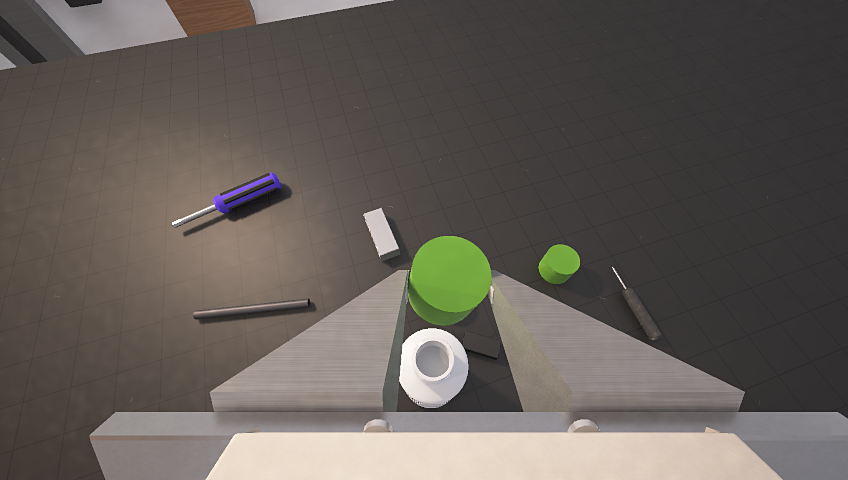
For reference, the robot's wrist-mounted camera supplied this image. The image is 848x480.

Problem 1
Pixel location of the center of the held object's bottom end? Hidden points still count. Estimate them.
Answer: (441, 290)

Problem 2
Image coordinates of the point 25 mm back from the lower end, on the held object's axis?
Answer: (451, 272)

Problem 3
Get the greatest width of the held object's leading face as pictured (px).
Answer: 69 px

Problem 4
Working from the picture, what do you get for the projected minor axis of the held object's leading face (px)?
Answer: 65 px

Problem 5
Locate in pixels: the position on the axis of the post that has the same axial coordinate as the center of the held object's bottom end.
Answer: (436, 332)

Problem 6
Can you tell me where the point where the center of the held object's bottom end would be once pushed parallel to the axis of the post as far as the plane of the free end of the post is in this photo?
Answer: (437, 327)

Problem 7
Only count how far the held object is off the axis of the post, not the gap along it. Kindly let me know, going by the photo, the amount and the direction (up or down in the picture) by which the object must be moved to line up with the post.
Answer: Down, 19 mm

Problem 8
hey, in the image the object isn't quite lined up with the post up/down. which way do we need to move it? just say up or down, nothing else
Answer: down

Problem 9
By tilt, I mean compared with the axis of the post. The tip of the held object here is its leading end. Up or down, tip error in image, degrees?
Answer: Up 3.3°

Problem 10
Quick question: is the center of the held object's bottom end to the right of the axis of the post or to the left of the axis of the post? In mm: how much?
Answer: right, 3 mm

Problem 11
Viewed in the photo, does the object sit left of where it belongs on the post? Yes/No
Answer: No
